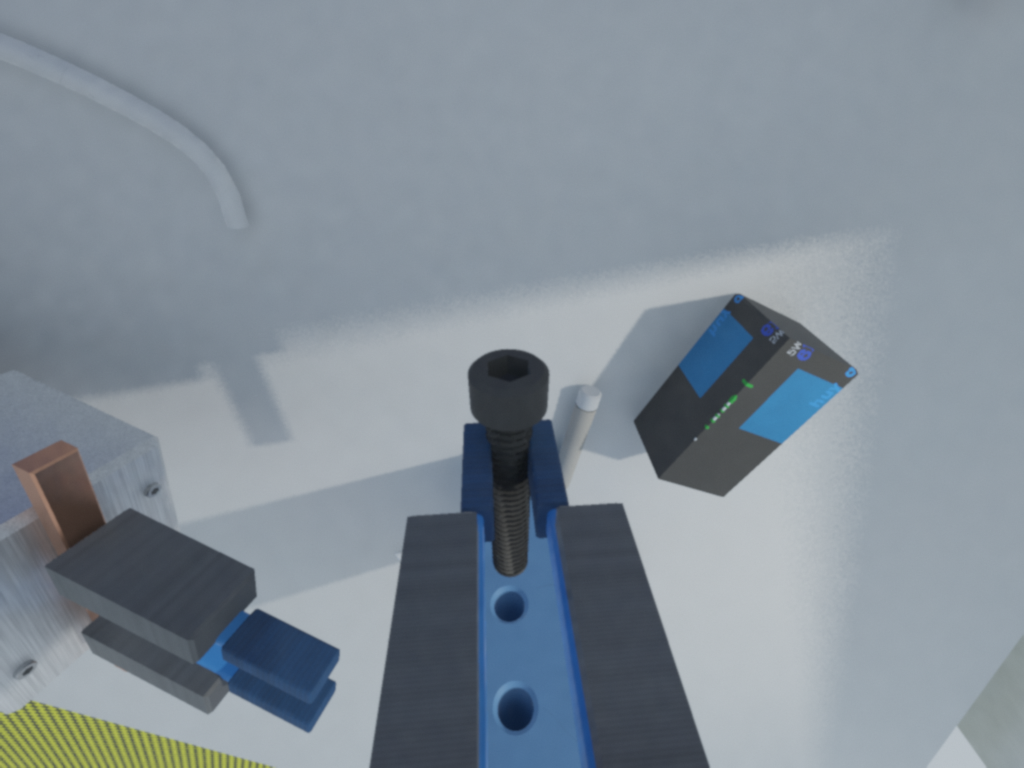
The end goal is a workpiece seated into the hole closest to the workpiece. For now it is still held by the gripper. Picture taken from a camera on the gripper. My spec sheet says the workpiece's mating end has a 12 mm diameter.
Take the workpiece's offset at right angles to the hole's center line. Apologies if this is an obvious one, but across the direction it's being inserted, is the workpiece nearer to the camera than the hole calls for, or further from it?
nearer
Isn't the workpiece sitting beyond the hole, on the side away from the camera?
No
